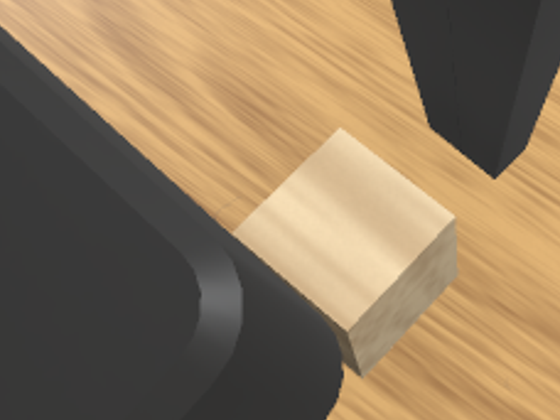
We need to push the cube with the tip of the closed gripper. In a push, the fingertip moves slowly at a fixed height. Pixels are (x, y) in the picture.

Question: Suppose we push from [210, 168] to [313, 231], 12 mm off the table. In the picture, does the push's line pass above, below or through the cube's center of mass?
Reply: Through it

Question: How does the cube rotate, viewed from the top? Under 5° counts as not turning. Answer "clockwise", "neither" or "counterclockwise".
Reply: neither
